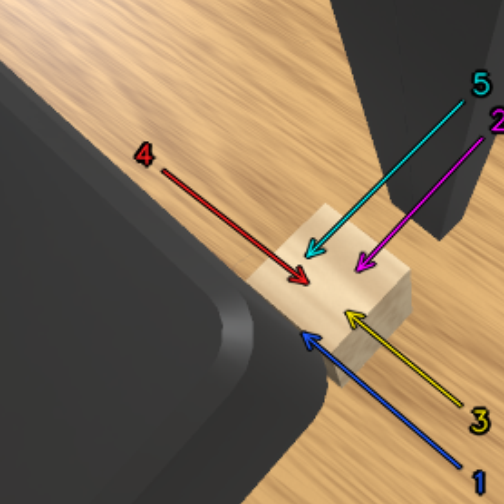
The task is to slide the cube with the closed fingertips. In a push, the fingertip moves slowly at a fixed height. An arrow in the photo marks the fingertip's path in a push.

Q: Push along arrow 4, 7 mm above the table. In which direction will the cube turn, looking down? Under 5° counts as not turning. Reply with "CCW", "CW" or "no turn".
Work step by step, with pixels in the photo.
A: The push goes from (163, 171) to (306, 282).
In the photo, it goes mostly right.
The center of mass is at (333, 297). Projected to the push's height, it's at (336, 306).
The push's line passes through the center of mass.
Pushing right, through the center of mass, slides it with almost no turn.
Answer: no turn
